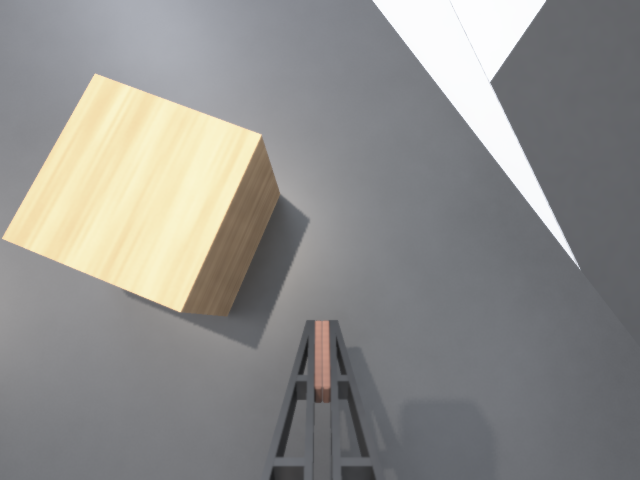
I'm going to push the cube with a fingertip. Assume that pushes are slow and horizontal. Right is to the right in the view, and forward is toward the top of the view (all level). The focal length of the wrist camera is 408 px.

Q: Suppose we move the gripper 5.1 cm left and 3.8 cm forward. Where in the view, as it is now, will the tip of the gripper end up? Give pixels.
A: [179, 220]

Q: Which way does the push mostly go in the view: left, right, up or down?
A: left

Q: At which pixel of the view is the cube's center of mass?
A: [170, 211]

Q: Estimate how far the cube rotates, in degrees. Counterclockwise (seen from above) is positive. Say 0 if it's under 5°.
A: 0

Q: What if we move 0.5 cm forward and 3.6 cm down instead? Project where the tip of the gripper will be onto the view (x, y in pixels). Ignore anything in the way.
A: [322, 316]
